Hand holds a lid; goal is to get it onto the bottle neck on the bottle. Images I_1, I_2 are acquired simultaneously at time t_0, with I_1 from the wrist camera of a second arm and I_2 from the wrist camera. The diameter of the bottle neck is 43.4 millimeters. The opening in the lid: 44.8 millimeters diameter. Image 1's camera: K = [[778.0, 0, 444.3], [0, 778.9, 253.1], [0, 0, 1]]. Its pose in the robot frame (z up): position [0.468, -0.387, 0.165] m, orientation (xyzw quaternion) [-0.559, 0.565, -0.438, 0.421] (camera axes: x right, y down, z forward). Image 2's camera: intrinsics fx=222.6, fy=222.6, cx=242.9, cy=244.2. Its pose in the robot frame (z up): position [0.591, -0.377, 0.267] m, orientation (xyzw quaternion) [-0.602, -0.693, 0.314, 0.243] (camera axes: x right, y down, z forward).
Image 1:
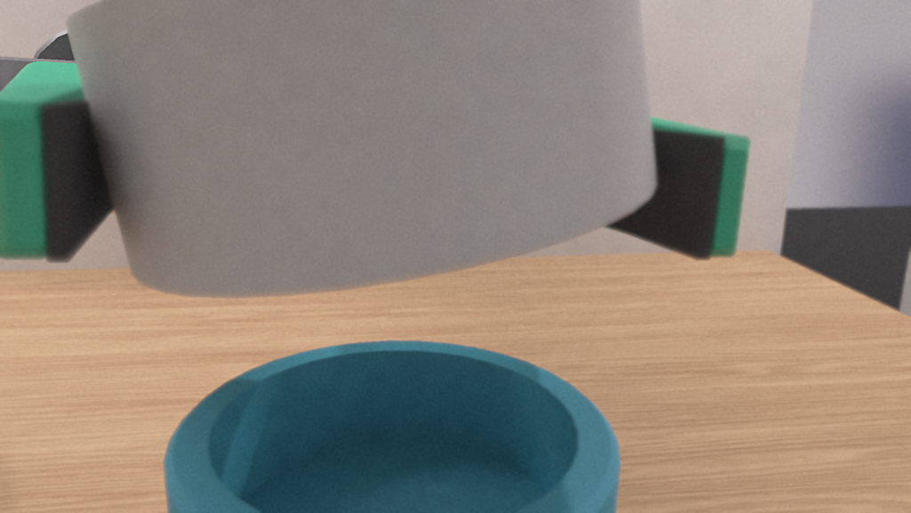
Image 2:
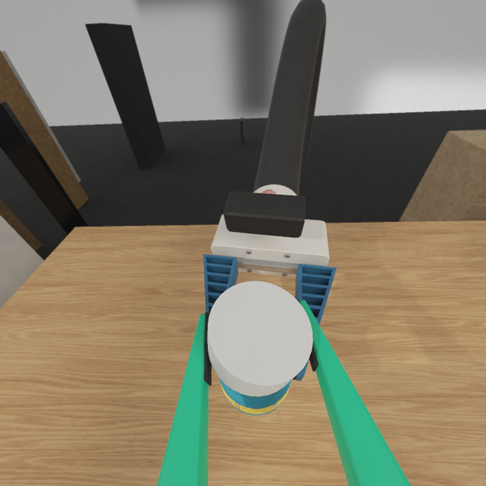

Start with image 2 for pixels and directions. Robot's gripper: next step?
Tilt the lid's rear end 9.3° left and 4.0° away from the camera, pivoting on its leading end. Move the lid 4.0 mm away from the camera. Then guide it straight on.
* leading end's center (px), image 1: [396, 214]
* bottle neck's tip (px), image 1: [395, 423]
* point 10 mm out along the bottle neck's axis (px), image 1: [395, 328]
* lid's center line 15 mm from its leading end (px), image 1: [368, 55]
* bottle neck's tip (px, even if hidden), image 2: [254, 350]
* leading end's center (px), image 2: [253, 342]
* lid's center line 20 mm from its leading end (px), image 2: [260, 325]
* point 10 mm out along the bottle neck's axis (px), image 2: [254, 342]
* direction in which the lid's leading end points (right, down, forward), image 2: [-0.12, 0.69, 0.71]
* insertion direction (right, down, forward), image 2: [0.04, 0.74, 0.67]
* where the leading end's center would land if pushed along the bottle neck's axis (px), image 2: [254, 357]
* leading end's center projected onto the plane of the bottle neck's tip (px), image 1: [396, 403]
